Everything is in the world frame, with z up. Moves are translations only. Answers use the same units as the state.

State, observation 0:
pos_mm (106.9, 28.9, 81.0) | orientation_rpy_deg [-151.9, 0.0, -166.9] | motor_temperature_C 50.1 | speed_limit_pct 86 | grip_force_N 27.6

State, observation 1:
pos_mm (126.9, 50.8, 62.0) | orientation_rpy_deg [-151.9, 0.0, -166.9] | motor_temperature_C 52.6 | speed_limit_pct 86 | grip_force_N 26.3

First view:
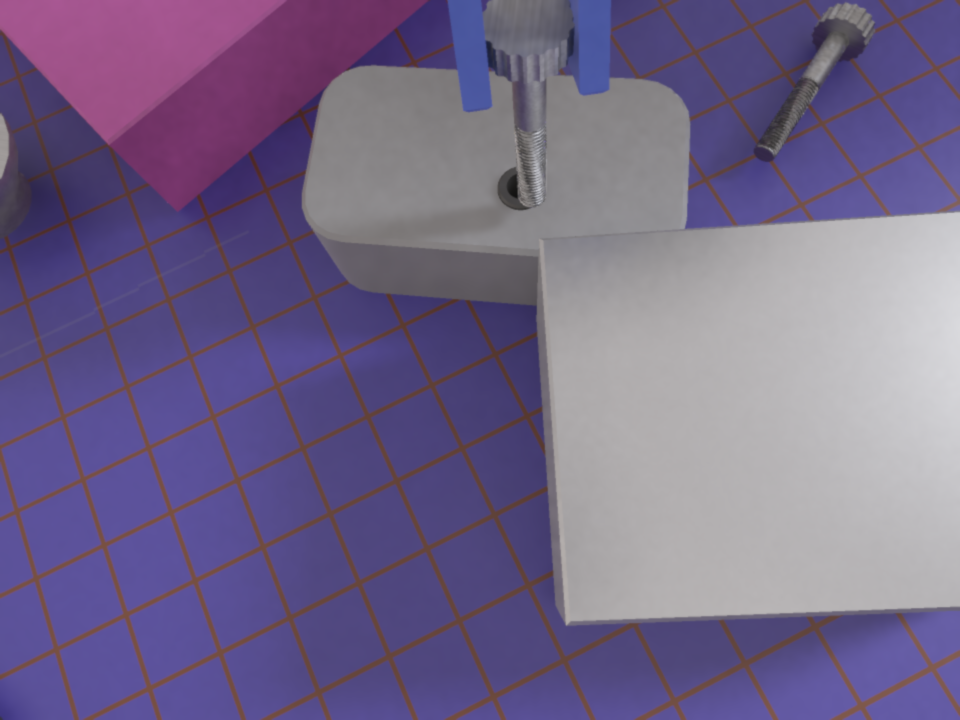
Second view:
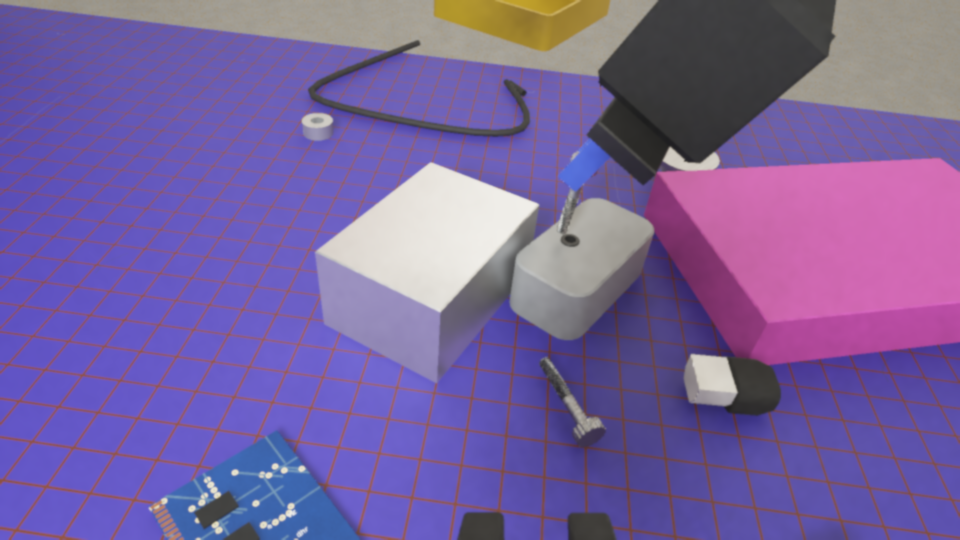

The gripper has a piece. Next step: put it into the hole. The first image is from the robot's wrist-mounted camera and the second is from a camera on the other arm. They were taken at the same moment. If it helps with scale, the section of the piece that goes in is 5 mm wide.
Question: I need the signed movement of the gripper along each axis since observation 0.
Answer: (20.0, 21.9, -19.0)

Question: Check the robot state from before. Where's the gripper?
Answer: (126.9, 50.8, 62.0)

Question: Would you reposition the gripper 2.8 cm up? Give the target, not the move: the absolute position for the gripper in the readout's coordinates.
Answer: (126.9, 50.8, 90.0)

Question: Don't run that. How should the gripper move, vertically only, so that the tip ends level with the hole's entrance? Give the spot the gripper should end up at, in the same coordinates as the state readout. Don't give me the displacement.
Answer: (126.9, 50.8, 58.1)
